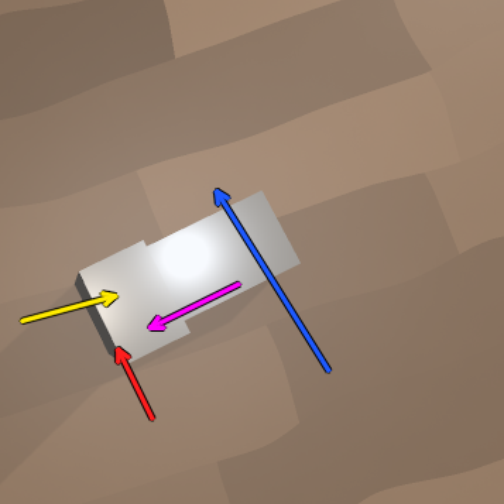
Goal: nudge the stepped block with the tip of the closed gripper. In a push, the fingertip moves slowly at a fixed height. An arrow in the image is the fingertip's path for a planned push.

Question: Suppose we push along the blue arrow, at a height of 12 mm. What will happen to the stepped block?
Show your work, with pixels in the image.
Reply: The push goes from [328, 370] to [216, 191].
In the image, it goes mostly up.
The center of mass is at [161, 285]. Projected to the push's height, it's at [157, 286].
The push's line passes right of the center of mass.
Pushing up, right of the center of mass, turns it counterclockwise.
Answer: It slides, and turns counterclockwise by about 45° (seen from above).
